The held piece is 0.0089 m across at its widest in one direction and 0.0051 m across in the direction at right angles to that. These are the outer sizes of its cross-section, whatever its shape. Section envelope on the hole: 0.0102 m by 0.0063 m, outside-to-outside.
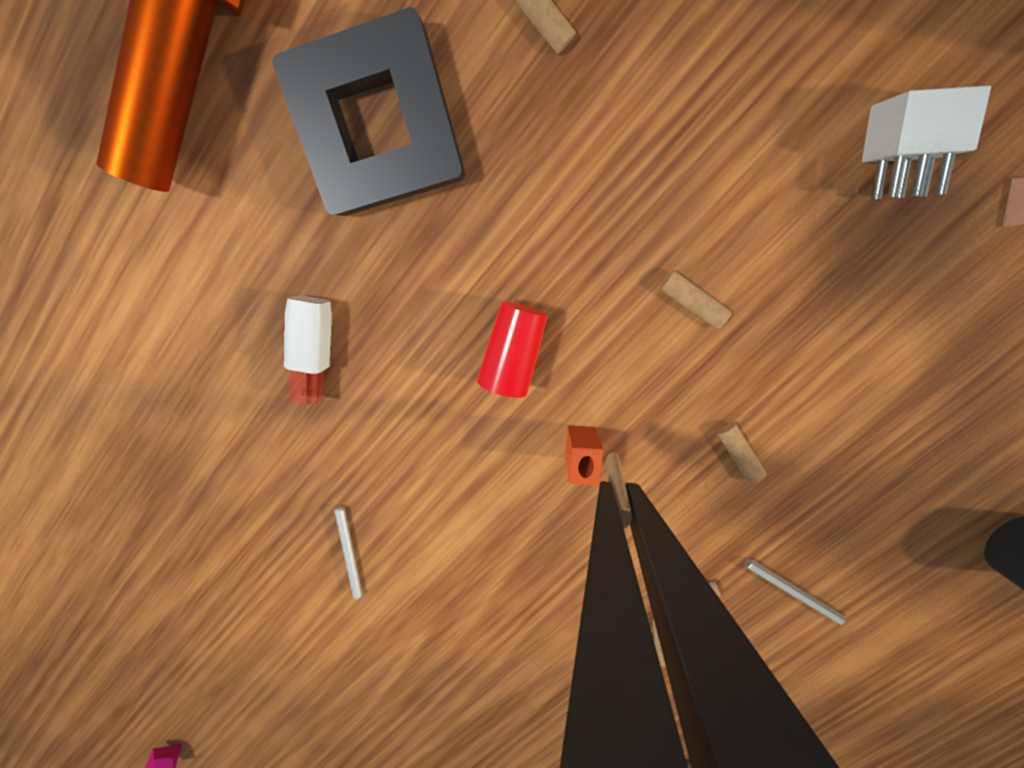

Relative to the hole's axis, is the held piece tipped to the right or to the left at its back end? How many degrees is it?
5 degrees left

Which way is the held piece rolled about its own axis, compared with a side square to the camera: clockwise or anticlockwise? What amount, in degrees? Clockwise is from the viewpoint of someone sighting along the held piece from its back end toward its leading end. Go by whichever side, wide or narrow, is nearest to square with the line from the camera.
17 degrees clockwise

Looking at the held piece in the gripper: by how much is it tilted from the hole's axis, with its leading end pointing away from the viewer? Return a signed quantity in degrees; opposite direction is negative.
-9

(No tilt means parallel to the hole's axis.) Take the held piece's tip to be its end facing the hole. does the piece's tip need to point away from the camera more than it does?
yes

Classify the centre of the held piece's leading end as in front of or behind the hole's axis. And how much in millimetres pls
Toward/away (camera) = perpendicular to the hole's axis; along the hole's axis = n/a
5.4 mm in front

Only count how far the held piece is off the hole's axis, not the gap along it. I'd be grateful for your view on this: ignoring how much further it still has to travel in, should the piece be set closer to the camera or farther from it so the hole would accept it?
farther
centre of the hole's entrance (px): [586, 467]
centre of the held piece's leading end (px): [612, 461]
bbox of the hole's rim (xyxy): [578, 456, 594, 478]
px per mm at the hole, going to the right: 2.5
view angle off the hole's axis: 29 degrees
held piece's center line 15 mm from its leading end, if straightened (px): [619, 481]
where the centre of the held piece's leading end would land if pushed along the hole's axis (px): [607, 448]
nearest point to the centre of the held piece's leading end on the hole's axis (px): [589, 481]
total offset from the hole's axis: 11.6 mm
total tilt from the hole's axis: 10 degrees
